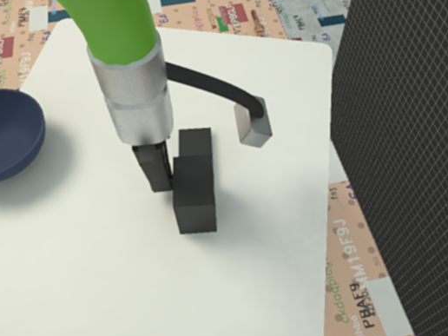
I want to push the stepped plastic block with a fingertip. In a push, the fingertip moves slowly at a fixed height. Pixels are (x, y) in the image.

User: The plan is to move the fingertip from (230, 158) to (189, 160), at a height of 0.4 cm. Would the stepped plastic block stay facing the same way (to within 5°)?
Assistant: No
